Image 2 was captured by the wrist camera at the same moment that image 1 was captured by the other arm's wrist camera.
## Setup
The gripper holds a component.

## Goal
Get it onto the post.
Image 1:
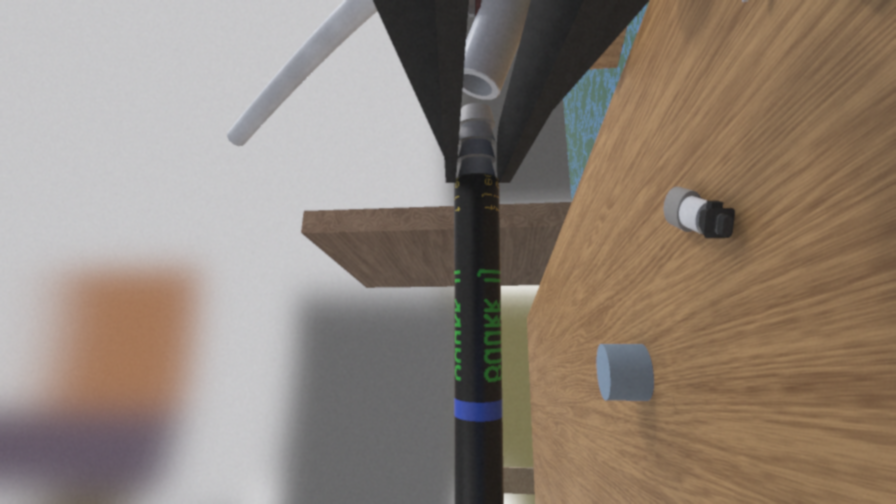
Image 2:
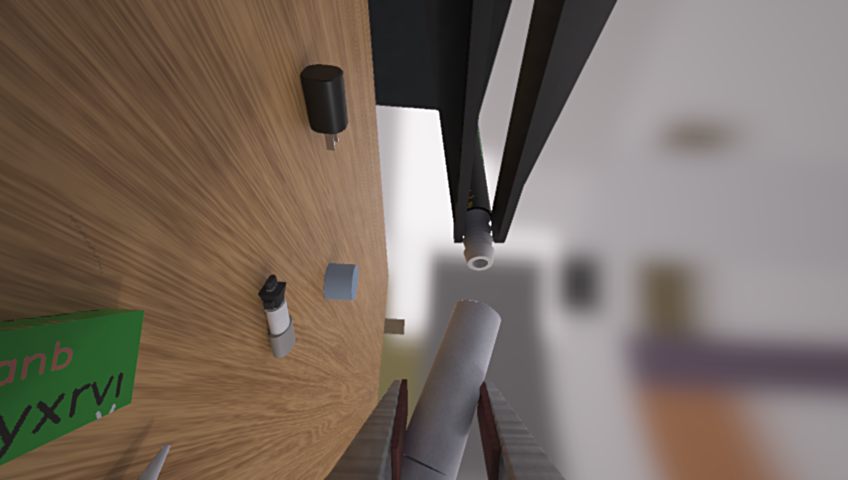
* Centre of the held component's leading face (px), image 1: (475, 85)
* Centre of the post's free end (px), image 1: (476, 109)
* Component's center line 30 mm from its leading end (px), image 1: (508, 3)
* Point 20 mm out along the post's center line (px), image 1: (475, 44)
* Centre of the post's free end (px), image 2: (480, 263)
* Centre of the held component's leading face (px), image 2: (477, 312)
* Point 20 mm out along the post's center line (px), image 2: (485, 318)
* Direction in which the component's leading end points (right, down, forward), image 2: [0.39, -0.73, 0.56]
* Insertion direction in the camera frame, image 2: [0.03, -0.79, 0.61]
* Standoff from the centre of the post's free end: 13 mm
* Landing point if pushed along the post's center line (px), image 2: (474, 279)
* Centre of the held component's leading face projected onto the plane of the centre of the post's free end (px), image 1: (475, 125)
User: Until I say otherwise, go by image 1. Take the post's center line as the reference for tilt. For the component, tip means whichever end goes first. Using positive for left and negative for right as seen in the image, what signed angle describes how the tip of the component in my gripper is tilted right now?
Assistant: 21°
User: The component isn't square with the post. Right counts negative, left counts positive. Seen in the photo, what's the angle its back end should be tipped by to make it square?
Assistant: 21°
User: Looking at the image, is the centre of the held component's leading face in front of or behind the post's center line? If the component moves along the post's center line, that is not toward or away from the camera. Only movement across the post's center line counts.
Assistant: Behind
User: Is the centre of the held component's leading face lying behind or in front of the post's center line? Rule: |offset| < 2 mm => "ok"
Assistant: Behind
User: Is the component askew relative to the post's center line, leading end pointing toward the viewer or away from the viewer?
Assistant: Toward
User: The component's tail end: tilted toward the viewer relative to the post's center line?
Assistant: No
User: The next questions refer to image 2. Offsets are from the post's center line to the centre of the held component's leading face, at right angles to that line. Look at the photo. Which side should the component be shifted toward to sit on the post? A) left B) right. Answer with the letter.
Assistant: B
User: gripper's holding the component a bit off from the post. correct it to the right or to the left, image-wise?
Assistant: to the right
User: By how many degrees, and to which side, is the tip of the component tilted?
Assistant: 21° to the right
